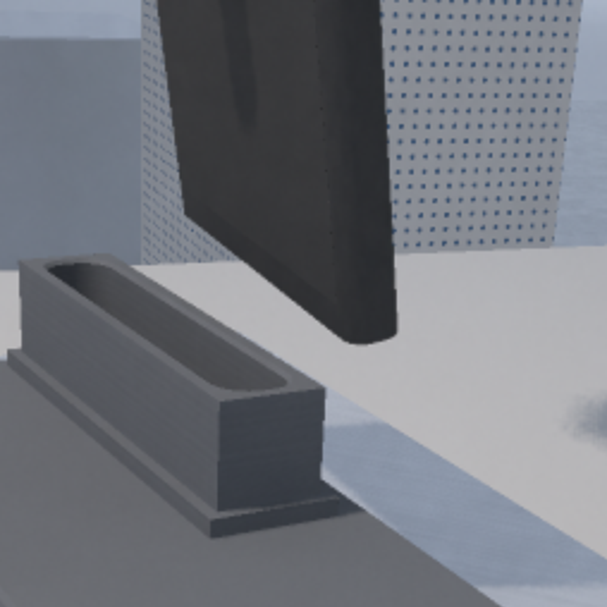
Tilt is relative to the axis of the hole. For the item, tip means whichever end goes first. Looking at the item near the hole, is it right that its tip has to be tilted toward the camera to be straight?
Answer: Yes
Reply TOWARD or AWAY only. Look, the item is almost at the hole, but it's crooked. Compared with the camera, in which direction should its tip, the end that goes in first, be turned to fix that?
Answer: TOWARD
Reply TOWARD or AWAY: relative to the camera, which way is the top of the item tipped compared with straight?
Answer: TOWARD
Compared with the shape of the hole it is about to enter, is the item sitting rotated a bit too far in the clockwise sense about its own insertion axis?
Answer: Yes
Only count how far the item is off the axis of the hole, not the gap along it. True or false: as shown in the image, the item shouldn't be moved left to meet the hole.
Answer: False
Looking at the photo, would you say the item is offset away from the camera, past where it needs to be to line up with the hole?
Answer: Yes
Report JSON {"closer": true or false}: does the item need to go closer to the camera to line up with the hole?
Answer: {"closer": true}
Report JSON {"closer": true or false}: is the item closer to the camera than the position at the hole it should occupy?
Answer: {"closer": false}
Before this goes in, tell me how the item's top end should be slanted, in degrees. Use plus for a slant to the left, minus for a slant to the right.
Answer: -8°
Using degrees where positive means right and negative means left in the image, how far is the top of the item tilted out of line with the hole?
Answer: -8°
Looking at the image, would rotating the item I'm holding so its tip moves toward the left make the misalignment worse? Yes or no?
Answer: No
